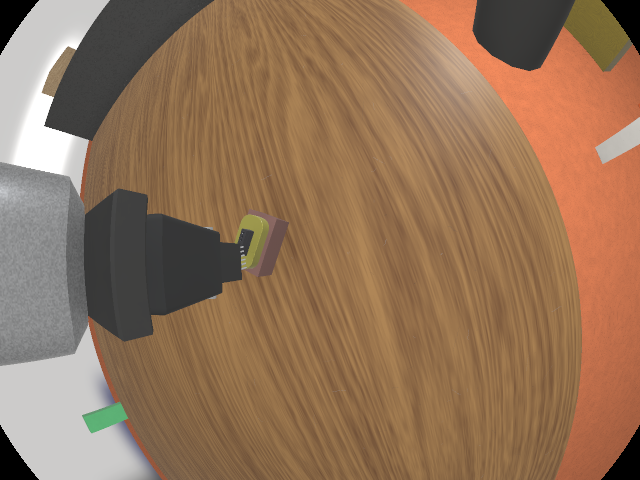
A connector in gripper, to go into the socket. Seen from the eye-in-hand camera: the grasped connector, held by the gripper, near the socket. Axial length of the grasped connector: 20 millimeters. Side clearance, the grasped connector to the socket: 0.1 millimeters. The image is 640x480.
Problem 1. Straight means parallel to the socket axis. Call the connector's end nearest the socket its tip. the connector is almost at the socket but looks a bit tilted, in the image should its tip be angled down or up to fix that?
its tip should be angled down.
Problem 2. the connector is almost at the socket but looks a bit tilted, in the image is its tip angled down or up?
its tip is angled up.
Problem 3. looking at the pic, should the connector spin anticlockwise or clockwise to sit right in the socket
clockwise
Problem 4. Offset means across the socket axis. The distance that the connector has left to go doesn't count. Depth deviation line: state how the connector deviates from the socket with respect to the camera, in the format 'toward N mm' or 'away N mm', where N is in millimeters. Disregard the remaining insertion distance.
toward 5.3 mm
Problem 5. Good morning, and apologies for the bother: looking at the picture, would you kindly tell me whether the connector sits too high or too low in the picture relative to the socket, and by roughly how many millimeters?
Too low, by 9.2 mm
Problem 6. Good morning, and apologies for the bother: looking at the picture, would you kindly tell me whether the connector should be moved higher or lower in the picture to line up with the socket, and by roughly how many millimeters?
Higher, by 9.2 mm
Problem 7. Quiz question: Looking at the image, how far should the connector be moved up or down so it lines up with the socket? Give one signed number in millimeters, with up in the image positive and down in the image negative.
+9.2 mm
